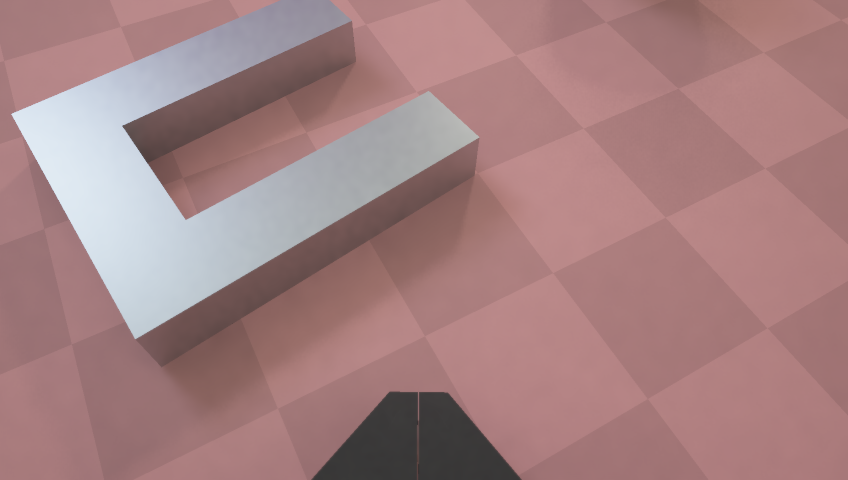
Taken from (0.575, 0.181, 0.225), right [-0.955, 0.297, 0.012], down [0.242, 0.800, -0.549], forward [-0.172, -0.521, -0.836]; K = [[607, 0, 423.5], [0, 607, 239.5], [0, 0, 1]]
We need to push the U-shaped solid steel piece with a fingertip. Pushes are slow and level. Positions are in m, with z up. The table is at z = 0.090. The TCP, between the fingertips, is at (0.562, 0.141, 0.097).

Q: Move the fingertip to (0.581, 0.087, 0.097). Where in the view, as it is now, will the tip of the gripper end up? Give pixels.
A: (284, 225)

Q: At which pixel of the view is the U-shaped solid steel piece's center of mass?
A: (230, 155)

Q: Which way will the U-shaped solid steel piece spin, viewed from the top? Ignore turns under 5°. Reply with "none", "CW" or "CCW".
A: none

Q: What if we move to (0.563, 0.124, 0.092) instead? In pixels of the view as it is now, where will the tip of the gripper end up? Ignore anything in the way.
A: (392, 341)
